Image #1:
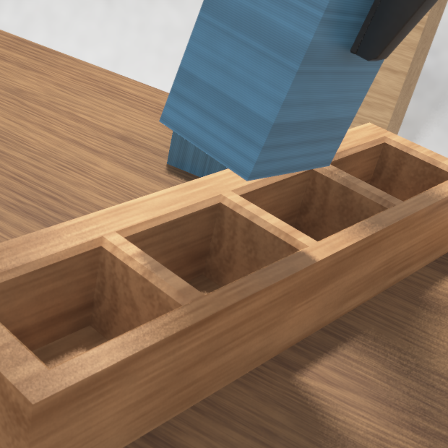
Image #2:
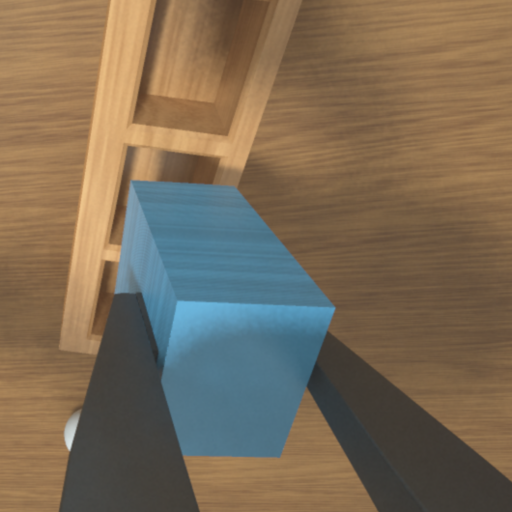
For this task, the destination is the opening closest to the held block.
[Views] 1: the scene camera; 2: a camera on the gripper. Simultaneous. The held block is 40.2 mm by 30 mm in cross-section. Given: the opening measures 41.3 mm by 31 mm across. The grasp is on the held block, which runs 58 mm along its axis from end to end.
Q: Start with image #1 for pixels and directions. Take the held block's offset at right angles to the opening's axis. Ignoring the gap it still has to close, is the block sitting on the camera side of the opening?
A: No

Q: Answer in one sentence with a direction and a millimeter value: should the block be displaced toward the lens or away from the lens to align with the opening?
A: It should be displaced 4 mm toward the lens.

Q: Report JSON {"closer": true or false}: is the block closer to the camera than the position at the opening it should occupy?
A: {"closer": false}

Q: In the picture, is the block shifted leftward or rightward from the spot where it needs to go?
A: It's shifted rightward.

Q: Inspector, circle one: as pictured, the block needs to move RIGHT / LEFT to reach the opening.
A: Left

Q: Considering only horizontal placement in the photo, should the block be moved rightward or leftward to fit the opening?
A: It should be moved leftward.

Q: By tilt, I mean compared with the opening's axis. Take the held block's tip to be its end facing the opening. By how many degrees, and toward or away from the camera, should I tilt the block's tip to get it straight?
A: 4 degrees, away from the camera.

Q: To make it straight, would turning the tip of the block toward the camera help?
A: No

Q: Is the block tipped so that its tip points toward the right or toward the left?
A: Its tip points toward the left.

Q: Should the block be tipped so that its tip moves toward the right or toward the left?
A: Its tip should move toward the right.

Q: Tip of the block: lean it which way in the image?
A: Right

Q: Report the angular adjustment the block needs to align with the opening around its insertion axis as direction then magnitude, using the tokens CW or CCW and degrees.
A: CW 2

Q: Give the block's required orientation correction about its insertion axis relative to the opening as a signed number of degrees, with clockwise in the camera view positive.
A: 2°

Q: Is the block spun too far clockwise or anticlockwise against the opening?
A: anticlockwise
